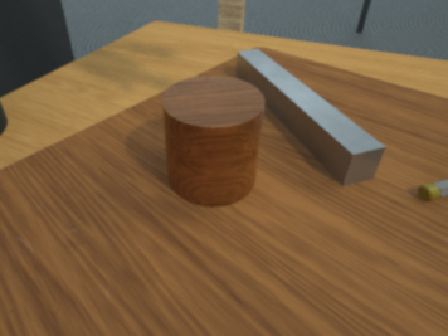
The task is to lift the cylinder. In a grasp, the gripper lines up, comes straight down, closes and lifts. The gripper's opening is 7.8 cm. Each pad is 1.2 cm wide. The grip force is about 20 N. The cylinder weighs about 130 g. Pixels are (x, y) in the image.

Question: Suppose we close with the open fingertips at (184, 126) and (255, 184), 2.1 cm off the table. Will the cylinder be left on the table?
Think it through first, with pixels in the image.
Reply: Way in: clear.
The fingers overlap it by 4.5 cm from their tips.
Width at the pads: 6.5 cm
Once gripped, the pads press on it head-on.
Weight: about 130 g
Center of mass: (211, 138), 0.3 cm horizontally from the middle of where it's gripped
The pads can hold that.
Answer: No
